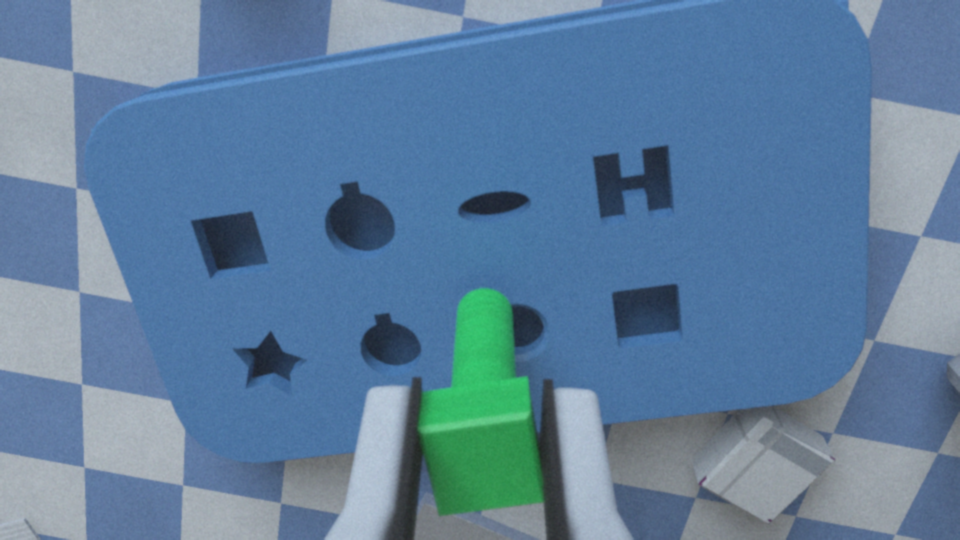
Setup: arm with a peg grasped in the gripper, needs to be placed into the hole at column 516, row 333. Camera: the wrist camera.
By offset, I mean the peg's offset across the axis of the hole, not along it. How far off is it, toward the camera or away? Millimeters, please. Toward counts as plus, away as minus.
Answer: +5.4 mm
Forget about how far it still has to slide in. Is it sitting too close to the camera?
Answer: Yes
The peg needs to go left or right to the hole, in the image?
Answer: Right
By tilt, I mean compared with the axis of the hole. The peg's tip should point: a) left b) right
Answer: b
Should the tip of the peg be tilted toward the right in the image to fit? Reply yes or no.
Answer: yes
